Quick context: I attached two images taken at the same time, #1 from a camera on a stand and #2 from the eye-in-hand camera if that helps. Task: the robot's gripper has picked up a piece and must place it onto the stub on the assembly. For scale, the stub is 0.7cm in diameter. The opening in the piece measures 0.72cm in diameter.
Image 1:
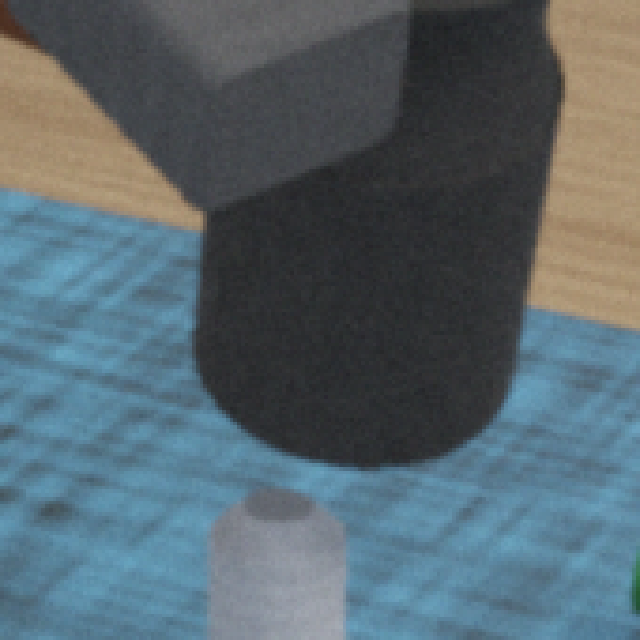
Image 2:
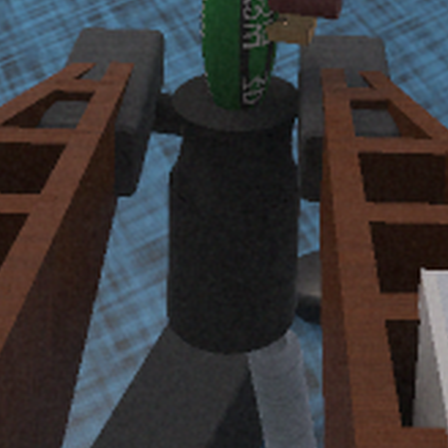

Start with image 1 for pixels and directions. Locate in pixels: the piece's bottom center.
(352, 355)
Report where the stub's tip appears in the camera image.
(278, 505)
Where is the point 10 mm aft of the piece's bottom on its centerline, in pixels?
(372, 211)
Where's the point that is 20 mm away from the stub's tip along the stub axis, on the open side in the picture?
(284, 140)
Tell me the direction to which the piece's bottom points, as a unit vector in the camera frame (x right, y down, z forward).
[-0.03, 0.72, 0.70]
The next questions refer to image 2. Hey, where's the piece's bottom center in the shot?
(231, 311)
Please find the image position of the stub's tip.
(272, 342)
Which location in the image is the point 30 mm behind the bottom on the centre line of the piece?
(237, 94)
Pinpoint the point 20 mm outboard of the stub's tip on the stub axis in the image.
(254, 241)
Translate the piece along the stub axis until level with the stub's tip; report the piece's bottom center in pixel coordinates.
(238, 345)
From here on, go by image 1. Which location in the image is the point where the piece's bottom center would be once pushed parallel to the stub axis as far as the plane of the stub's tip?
(349, 481)
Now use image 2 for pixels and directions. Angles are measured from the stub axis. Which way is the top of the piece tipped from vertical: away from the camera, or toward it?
away
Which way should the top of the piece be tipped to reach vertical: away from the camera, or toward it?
toward
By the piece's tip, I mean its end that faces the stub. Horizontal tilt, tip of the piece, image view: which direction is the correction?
Right
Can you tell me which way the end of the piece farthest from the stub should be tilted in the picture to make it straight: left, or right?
Left
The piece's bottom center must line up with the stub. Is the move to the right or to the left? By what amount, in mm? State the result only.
Right, 4.4 mm
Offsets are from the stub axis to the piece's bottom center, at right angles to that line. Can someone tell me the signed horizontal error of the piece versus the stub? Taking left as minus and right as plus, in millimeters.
-4.4 mm
